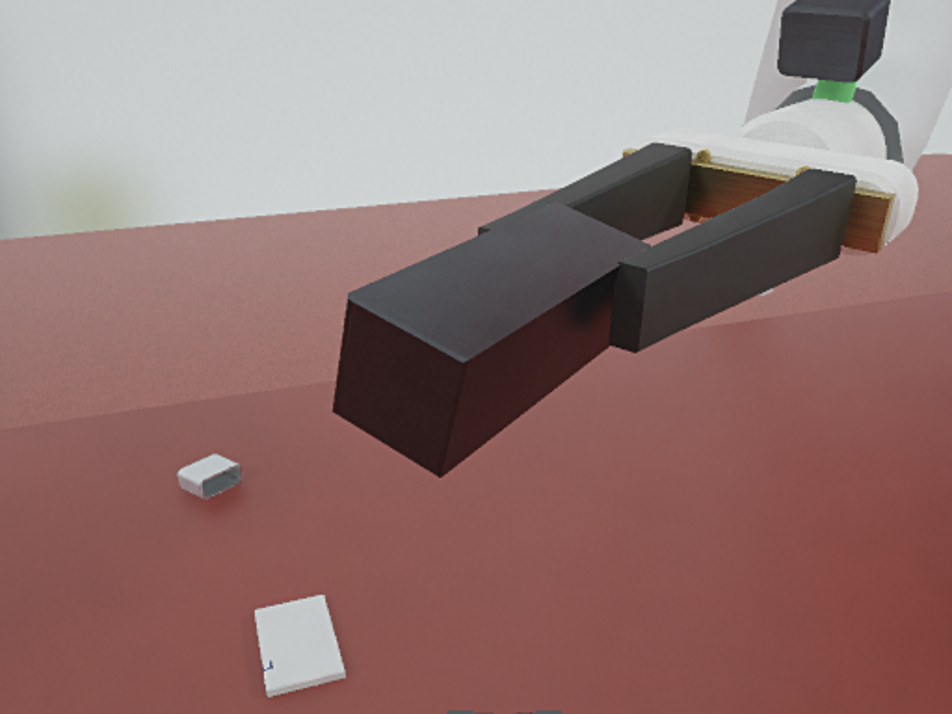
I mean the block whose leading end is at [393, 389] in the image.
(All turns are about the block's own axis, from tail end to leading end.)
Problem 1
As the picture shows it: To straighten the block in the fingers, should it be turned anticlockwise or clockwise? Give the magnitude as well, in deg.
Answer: anticlockwise, 13.1°
